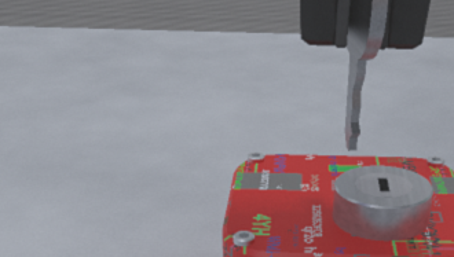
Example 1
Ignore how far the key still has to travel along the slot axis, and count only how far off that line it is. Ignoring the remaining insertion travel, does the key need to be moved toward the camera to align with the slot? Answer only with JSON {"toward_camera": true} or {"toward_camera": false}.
{"toward_camera": true}
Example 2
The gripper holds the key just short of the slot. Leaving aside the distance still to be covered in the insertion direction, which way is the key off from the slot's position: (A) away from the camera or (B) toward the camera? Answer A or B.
A
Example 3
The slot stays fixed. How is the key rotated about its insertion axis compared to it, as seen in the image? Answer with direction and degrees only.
counterclockwise 10 degrees
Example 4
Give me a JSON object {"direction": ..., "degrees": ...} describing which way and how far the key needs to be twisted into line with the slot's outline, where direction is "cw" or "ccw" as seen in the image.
{"direction": "cw", "degrees": 10}
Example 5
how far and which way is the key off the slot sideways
8 mm left
